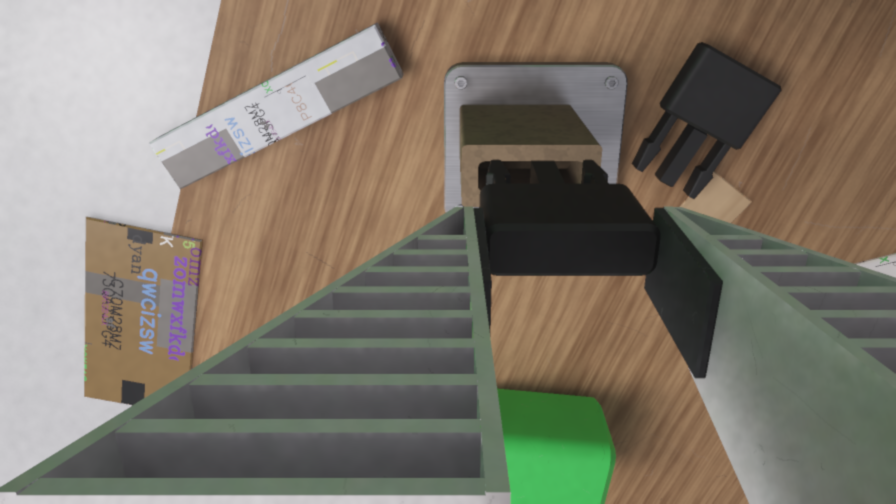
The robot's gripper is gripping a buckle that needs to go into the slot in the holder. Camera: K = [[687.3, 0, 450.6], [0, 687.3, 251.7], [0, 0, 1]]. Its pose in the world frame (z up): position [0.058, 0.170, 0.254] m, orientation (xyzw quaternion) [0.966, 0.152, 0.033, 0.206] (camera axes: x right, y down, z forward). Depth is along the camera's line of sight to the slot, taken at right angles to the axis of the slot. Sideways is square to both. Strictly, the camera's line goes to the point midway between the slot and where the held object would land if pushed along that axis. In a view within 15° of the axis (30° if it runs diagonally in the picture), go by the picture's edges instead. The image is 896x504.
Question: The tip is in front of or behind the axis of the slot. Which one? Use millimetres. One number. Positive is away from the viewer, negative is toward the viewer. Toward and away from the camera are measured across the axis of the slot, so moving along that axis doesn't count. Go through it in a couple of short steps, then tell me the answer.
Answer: Tip at x=541, y=174, slot at x=530, y=176
Gap along the axis ≈ 21.6 mm
Pushed straight in, it lands at x=531, y=149
Its miss has a component of 25.2 px toward the viewer
Scale that way ≈ 3.6 px/mm
Offset = 25.2 / 3.6 = 7.0 mm
Answer: -7.0
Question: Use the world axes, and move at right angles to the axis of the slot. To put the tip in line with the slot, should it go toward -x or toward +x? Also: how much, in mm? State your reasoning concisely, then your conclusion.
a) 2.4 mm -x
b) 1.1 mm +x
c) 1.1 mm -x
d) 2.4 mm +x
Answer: Move to the right ≈ -2.7 mm, along [0.77, 0.64, 0.00]
Move away from the viewer ≈ 7.0 mm, along [0.64, -0.77, 0.00]
x: -2.7 × 0.77 + 7.0 × 0.64 = 2.4 mm
Answer: d
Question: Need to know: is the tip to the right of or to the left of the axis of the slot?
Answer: Right
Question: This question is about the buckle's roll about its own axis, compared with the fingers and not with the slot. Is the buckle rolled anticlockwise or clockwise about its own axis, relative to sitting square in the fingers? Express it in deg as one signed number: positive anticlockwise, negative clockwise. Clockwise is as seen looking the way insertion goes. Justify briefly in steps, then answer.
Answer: Across its tip, its midline runs from x=490, y=174 to x=593, y=174
Square in the fingers, that would run from x=490, y=174 to x=593, y=174
So it's rolled about 0°
Answer: 0
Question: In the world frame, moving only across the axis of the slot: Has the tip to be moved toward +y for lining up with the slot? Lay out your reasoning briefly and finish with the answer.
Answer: Move to the right ≈ -2.7 mm, along [0.77, 0.64, 0.00]
Move away from the viewer ≈ 7.0 mm, along [0.64, -0.77, 0.00]
y: -2.7 × 0.64 + 7.0 × -0.77 = -7.1 mm
Answer: No
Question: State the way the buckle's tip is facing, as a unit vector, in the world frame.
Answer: [0.00, 0.00, -1.00]
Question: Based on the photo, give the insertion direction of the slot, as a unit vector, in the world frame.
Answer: [0.00, 0.00, -1.00]
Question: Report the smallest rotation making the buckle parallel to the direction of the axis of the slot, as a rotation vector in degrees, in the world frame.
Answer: [0, 0, 0]
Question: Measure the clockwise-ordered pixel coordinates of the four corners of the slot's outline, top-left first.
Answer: x=478, y=161, x=584, y=161, x=582, y=191, x=477, y=191
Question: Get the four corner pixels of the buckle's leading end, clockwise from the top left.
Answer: x=490, y=159, x=594, y=159, x=591, y=188, x=489, y=188
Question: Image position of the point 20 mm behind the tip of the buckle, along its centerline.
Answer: x=553, y=203
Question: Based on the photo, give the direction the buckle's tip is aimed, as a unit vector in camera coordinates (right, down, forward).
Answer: [0.00, -0.41, 0.91]
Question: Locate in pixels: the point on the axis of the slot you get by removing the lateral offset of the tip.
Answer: x=540, y=204
